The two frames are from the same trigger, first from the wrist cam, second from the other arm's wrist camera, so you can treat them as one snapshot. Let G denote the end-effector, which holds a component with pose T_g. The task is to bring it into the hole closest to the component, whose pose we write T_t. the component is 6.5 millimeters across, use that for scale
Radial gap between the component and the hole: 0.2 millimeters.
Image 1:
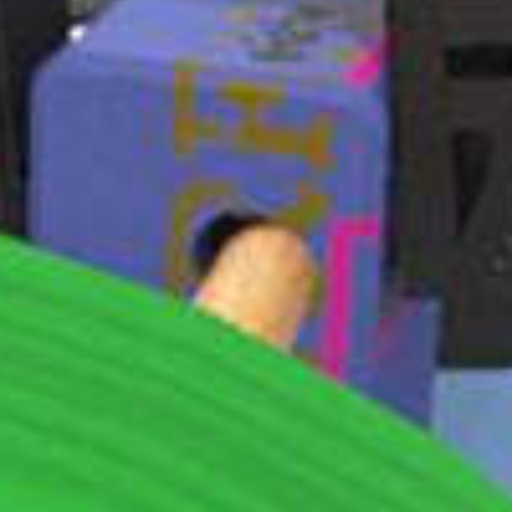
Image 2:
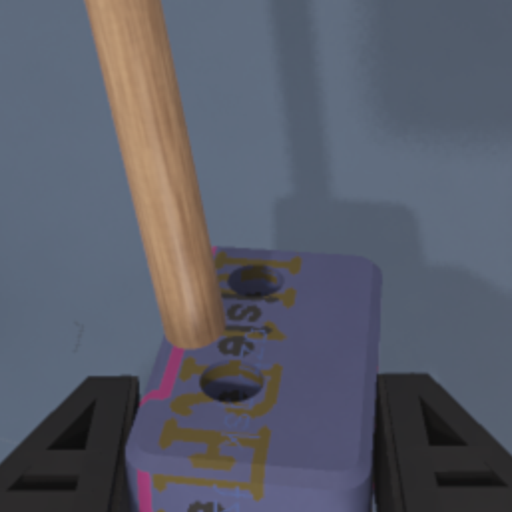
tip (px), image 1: [266, 276]
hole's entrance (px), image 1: [242, 260]
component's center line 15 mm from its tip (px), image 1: [244, 321]
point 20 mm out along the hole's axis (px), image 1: [172, 354]
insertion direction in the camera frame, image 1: [0.14, -0.36, 0.92]
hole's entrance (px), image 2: [231, 380]
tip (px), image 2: [195, 326]
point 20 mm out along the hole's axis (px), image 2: [227, 220]
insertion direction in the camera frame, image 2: [0.01, 0.93, 0.37]
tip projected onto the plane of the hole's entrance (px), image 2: [198, 389]
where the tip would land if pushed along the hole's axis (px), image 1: [291, 240]

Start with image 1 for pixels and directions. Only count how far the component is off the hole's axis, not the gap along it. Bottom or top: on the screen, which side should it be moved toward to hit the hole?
bottom

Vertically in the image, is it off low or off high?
High

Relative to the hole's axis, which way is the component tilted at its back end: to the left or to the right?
right

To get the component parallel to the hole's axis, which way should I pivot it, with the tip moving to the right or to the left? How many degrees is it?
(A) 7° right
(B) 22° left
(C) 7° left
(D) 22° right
A

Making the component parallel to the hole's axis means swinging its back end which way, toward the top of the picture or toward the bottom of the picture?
down

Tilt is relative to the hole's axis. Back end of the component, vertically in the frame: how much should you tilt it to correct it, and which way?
7°, down

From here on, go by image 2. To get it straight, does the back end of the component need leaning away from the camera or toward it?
Away from the camera

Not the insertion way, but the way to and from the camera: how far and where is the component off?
1.1 mm too close to the camera
